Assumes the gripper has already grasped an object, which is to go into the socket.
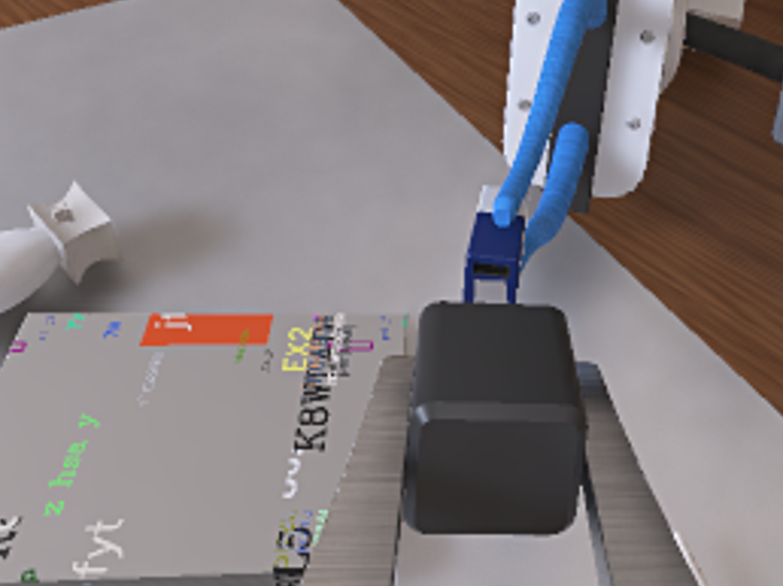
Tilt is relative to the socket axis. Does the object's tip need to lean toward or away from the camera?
It needs to lean toward the camera.
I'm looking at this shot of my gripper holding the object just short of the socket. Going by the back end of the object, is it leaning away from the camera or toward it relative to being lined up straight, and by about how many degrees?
Toward the camera, 7°
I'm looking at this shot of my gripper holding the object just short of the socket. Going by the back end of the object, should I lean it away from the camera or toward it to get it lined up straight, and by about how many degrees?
Away from the camera, 7°
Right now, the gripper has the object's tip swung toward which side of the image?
Left
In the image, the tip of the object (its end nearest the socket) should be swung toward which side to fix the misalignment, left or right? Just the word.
right
